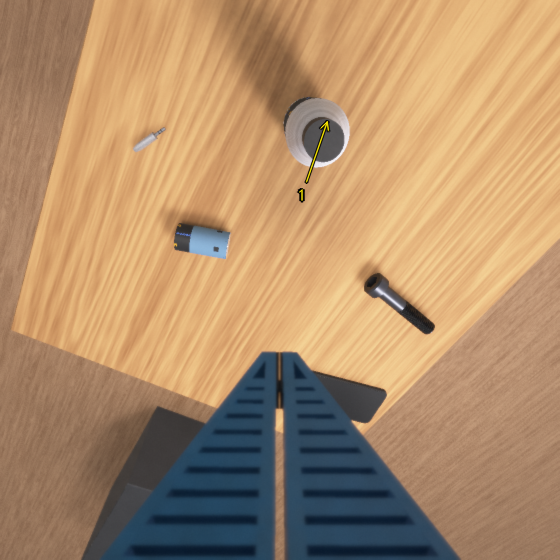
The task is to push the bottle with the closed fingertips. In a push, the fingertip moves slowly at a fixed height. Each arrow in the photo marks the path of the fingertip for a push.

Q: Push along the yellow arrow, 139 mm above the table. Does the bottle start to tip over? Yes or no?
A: Yes

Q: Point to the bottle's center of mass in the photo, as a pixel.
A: (312, 129)
